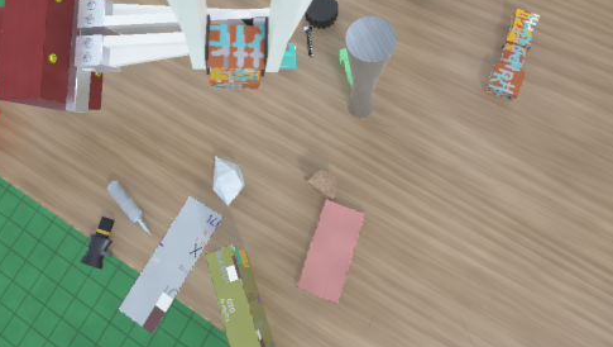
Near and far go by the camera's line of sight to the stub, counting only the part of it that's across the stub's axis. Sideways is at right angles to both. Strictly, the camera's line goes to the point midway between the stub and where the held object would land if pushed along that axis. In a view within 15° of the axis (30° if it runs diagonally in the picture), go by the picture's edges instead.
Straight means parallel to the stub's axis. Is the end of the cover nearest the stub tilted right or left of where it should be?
left

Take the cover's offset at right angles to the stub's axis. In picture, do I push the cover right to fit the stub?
Yes

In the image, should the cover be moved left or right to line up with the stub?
Right

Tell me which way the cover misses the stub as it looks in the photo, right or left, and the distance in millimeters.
Left, 28.3 millimeters

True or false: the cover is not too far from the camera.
True

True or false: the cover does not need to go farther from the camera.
False

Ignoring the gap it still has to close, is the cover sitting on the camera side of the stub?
Yes

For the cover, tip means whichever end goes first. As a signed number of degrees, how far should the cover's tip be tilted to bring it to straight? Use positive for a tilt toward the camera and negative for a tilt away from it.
+6.6°

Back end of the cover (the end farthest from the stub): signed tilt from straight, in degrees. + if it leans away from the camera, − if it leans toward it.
-6.6°

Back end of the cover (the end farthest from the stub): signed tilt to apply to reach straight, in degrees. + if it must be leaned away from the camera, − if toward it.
6.6°
